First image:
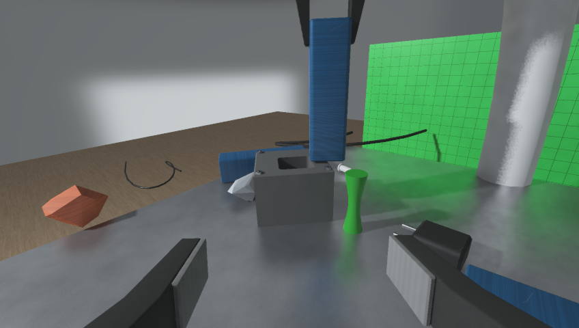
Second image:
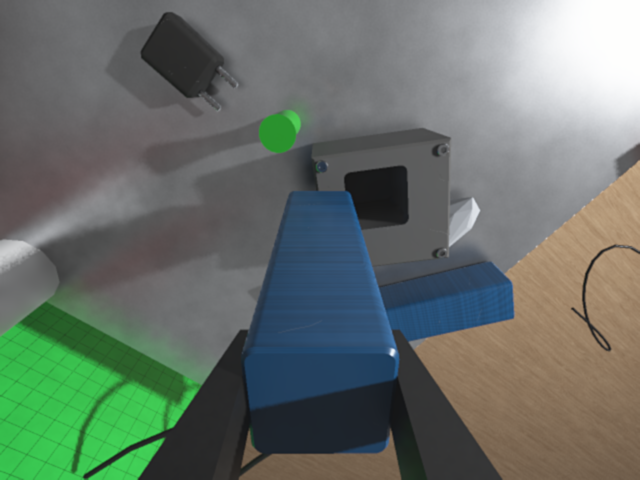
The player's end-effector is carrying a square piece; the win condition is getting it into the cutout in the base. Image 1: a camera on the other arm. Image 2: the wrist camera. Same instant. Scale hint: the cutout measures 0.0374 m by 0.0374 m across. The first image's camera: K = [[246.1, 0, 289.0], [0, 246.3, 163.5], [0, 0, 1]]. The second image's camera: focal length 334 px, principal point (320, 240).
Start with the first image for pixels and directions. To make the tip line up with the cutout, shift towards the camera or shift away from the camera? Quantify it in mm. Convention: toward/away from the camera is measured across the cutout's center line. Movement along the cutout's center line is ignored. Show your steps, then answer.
The first image: tip at (326, 156), cutout at (295, 162)
The second image: tip at (319, 219), cutout at (377, 199)
Let g be the gap along the axis, d the offset away from the first image's camera, and s the offset to the right in the first image
s ≈ 34.4 mm
In the first image it looks 6.1 mm out along the axis: 0.94 g + 0.35 d - 0.02 s = 6.1
In the second image it looks -5.8 mm out along the axis: 0.34 g + 0.79 d - 0.5 s = -5.8
Solving: g = 2.2 mm, d = 13.5 mm
Answer: 13.5 mm towards
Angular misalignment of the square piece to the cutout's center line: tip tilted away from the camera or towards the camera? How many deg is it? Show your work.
If it were straight, the square piece would be seen about 71° from end-on
It's seen about 71° from end-on
Its tail end leans 71 - 71 = 0°
Answer: 0 degrees
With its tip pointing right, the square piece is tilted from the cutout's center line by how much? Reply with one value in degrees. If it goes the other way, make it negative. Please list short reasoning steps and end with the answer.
Tip at (326, 156)
50 mm back along its center line: (327, 111)
If it were straight, that would be at (327, 111)
The difference has a component of 0.0 px left
At about 0.96 px/mm, that's 0.0 / 0.96 = 0.0 mm
Its tail end leans asin(0.0 / 50) = 0° that way
Answer: 0
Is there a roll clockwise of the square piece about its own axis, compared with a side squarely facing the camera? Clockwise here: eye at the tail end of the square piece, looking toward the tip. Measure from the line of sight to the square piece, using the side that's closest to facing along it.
no
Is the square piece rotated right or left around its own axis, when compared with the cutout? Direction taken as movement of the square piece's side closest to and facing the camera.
left
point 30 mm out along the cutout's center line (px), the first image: (294, 135)
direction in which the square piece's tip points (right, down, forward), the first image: [0.03, 0.93, 0.35]
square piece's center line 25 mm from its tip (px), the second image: (319, 236)
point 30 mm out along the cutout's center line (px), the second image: (386, 216)
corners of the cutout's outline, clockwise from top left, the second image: (343, 173), (407, 164), (409, 223), (349, 231)
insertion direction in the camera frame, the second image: [0.00, -0.41, 0.91]
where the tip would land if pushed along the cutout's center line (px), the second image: (319, 218)
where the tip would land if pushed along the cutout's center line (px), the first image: (326, 158)
